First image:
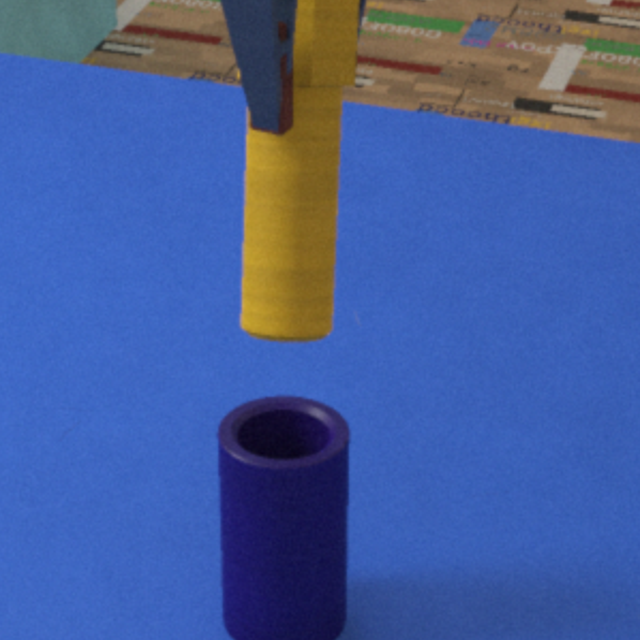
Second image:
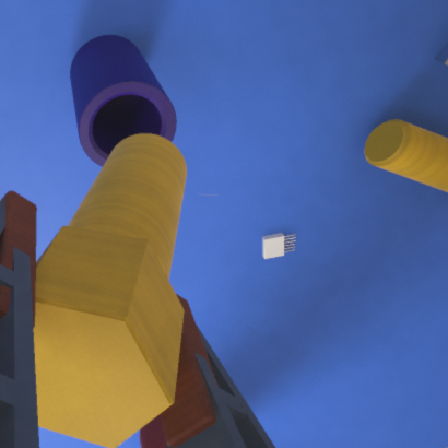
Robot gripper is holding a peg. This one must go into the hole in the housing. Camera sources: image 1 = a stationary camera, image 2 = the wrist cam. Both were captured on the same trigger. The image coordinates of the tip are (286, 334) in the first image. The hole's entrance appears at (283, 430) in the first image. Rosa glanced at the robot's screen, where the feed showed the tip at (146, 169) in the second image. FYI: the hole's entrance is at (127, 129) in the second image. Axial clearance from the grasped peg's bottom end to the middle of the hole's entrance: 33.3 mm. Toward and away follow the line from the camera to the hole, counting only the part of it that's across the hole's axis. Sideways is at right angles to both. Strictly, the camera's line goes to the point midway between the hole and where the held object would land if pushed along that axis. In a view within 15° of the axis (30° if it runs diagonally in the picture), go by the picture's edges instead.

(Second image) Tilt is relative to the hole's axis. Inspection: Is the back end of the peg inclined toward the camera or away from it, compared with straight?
The back end is inclined 14° toward the camera.
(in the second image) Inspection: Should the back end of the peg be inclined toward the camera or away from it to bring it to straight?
The back end should be inclined 14° away from the camera.
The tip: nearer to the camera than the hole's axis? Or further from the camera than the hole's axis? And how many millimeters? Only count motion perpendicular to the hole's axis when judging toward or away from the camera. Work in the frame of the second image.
0 mm
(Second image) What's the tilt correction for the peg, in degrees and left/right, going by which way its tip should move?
15° left
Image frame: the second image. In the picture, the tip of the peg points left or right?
right
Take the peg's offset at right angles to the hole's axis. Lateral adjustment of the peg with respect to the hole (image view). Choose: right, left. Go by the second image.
Left
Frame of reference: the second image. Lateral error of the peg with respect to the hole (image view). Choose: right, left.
Right
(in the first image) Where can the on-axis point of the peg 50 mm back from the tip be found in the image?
(293, 157)
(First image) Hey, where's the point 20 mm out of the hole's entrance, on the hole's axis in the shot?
(283, 372)
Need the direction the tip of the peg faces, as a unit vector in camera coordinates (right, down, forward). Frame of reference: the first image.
[-0.05, 0.95, 0.30]
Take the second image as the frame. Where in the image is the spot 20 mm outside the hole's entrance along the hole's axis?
(135, 152)
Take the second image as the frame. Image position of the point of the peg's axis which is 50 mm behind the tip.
(119, 243)
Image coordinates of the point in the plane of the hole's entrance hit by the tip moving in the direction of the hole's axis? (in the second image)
(131, 127)
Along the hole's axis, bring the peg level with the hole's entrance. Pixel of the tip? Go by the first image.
(287, 432)
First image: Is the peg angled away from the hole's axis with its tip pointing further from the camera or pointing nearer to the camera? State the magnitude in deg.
Nearer, 20°
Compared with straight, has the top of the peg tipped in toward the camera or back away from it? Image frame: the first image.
It has tipped 20 degrees back away from the camera.
